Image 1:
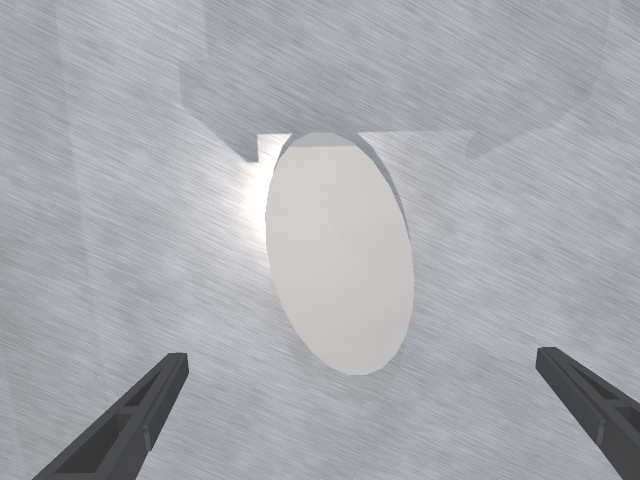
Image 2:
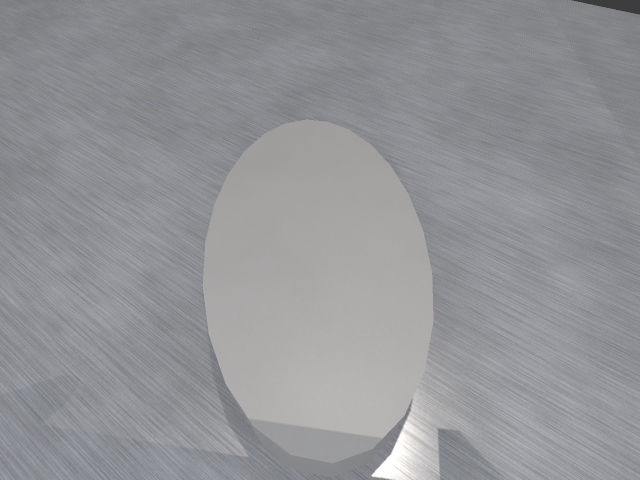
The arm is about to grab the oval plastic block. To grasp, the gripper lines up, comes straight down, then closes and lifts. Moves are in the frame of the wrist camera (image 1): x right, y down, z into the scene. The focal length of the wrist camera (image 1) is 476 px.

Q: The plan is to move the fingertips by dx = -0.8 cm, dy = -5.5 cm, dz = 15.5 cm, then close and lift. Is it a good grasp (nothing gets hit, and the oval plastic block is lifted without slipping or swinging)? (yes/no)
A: yes

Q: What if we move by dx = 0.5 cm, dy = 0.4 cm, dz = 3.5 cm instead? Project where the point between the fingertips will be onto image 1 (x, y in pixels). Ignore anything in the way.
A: (365, 347)
